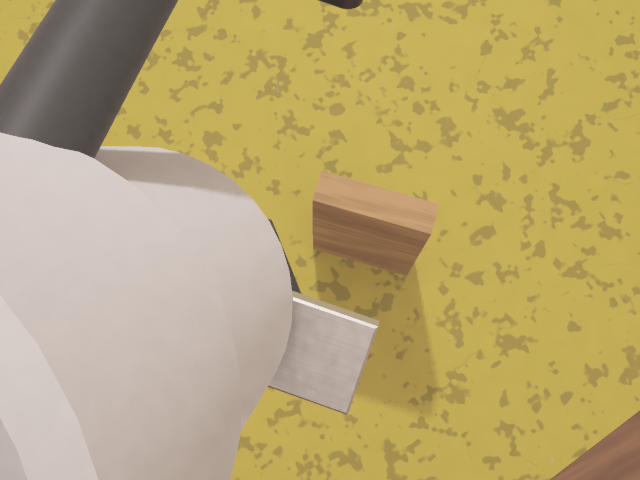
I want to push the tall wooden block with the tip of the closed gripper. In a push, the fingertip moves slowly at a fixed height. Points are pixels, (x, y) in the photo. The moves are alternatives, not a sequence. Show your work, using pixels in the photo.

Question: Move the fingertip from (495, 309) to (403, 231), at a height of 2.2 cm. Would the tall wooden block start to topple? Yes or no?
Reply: Center of mass: (368, 229)
The push is 2.2 cm up, and the edge of the base is 2.4 cm past the center of mass.
Tipping takes table friction over about 1.1, and most tables have less.
Answer: No

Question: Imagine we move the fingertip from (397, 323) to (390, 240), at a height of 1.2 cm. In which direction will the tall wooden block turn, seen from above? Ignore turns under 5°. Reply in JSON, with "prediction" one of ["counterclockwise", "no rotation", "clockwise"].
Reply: Center of mass: (368, 229)
Looking along the push, its line passes 1.3 cm right of the center of mass.
Pushing on the right turns it counterclockwise.
Answer: {"prediction": "counterclockwise"}
